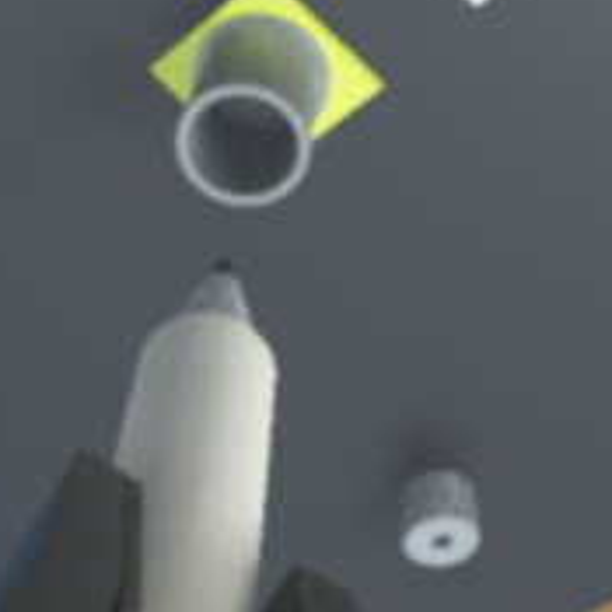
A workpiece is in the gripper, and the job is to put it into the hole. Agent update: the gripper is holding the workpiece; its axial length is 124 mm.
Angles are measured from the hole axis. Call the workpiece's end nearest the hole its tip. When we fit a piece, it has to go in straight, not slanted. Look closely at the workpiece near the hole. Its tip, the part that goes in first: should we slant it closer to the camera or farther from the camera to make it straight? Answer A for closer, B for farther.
A
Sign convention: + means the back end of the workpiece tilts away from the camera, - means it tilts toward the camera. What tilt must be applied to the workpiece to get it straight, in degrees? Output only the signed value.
+6
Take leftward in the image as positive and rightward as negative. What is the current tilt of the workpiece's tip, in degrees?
2°
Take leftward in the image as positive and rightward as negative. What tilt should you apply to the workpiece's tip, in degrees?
-2°
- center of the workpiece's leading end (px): [224, 264]
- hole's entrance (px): [242, 146]
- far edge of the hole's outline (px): [230, 194]
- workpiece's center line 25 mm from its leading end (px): [212, 338]
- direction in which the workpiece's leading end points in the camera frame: [0.10, -0.44, 0.89]
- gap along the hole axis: 44 mm
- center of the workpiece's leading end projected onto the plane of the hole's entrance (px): [253, 146]
